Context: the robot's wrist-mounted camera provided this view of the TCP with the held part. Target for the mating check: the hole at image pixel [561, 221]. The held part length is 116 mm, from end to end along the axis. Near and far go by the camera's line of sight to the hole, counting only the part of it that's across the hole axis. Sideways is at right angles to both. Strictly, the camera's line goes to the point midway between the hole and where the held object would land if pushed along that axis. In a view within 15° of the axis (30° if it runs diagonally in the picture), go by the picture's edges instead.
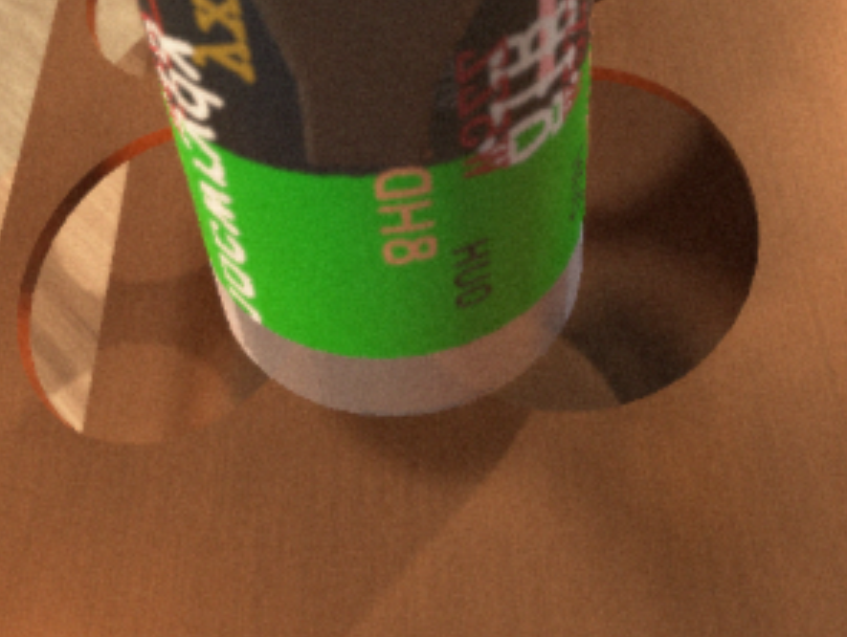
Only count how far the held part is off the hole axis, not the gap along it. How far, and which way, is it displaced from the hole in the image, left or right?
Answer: 27.5 mm left
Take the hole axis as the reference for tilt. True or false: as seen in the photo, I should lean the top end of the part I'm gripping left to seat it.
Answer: True
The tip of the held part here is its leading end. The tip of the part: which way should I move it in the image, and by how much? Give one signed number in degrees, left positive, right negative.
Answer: -16°
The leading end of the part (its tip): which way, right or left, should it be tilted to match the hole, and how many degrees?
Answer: Right, 16°
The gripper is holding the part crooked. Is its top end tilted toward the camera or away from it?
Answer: away
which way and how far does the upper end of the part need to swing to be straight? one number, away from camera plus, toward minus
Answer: -11°
